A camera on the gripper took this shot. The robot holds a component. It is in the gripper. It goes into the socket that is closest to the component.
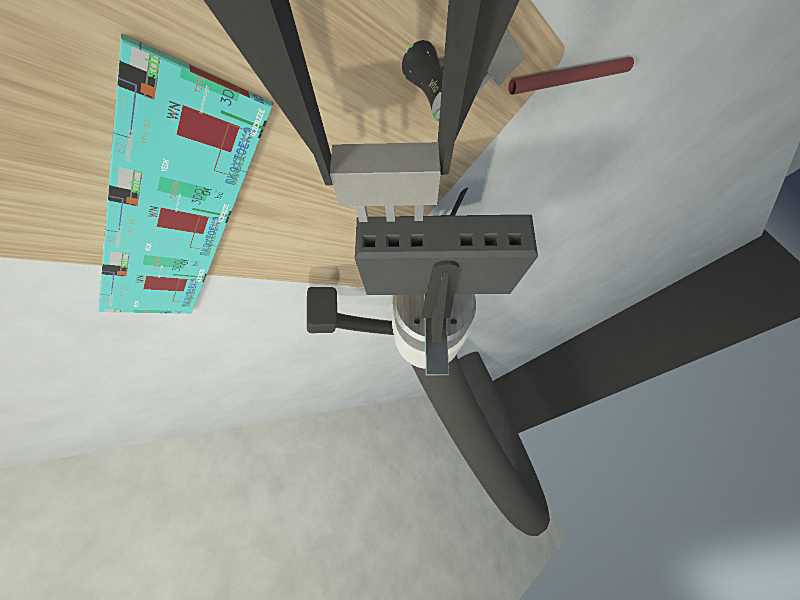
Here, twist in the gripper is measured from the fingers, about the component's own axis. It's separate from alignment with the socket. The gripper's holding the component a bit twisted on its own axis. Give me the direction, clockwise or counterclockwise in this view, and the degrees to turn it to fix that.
Counterclockwise, 5°
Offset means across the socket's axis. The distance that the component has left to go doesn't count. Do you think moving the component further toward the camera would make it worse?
Yes
